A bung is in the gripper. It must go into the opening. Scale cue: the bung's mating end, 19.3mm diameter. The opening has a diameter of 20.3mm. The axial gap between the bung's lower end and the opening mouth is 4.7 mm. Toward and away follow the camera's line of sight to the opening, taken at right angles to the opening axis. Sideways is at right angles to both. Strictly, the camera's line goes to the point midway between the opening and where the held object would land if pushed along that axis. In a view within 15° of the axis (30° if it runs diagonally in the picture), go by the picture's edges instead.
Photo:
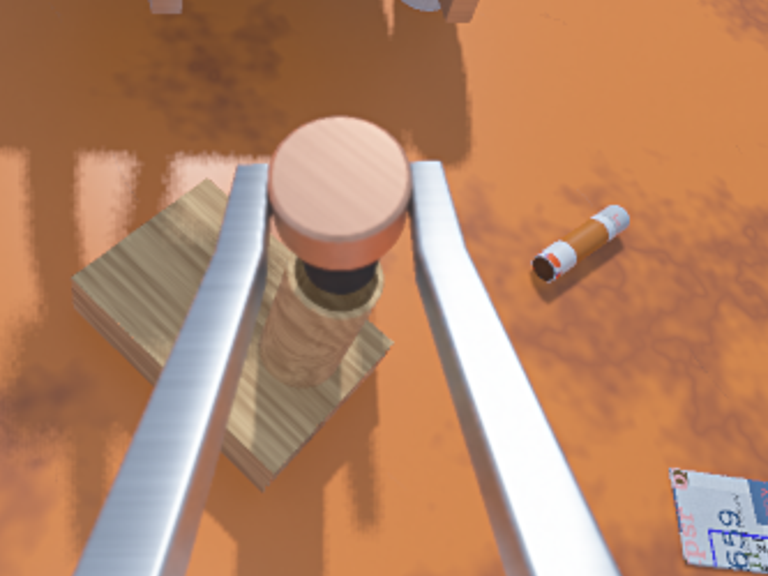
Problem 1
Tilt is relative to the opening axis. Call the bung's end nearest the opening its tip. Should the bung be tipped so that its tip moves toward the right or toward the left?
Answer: Its tip should move toward the left.

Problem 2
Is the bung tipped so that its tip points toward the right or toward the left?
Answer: Its tip points toward the right.

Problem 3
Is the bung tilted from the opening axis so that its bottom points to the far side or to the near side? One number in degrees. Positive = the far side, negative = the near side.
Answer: 12
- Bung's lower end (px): [340, 259]
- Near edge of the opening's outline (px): [320, 307]
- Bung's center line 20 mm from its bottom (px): [340, 221]
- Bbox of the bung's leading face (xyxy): [303, 226, 378, 294]
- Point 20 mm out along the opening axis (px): [358, 228]
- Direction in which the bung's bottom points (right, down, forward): [0.00, 0.44, 0.90]
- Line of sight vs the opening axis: 32°
